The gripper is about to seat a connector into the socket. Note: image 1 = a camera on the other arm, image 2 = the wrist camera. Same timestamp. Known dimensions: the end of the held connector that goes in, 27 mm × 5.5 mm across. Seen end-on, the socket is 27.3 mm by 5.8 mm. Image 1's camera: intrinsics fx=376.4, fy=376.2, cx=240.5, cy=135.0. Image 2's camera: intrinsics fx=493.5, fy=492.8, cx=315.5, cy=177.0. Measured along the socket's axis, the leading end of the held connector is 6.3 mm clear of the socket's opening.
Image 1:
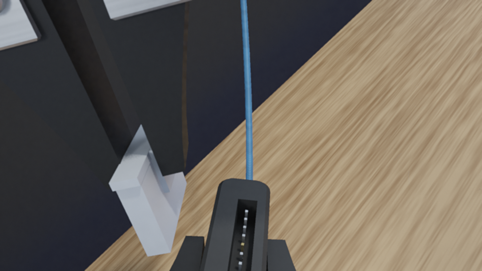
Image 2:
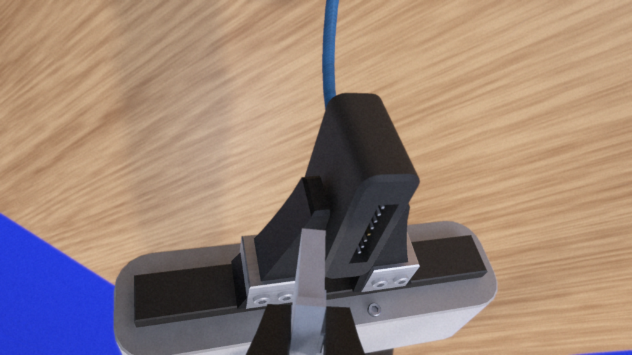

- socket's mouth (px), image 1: (243, 236)
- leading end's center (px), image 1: (169, 216)
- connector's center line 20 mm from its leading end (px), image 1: (142, 151)
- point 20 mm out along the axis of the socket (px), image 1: (247, 181)
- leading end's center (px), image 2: (308, 264)
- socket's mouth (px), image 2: (372, 235)
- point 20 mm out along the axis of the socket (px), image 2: (396, 302)
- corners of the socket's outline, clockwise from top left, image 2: (378, 205), (399, 204), (367, 262), (348, 263)
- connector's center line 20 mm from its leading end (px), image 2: (304, 336)
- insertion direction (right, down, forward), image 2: [-0.23, -0.75, 0.62]
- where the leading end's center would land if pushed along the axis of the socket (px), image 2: (302, 244)
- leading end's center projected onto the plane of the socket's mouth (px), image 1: (171, 232)
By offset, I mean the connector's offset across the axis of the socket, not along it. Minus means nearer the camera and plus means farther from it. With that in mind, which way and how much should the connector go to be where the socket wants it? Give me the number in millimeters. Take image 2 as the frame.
+6.7 mm
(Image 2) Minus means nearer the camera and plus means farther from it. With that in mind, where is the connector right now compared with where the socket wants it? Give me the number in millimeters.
-6.7 mm
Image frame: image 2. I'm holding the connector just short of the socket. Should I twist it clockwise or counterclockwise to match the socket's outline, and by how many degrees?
Clockwise, 6 degrees.
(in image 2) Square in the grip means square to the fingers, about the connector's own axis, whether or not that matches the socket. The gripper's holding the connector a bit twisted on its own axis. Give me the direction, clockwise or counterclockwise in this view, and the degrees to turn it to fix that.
Counterclockwise, 4°
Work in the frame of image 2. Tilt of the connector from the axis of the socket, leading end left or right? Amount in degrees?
right, 13°
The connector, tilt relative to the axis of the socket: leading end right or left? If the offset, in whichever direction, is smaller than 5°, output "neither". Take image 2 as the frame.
right
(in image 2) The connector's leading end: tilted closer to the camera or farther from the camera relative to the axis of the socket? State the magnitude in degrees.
farther, 12°
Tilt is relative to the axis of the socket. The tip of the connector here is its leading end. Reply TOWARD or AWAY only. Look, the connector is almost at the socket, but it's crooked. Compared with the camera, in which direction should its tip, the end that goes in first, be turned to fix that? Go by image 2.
TOWARD
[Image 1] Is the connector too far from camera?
Yes
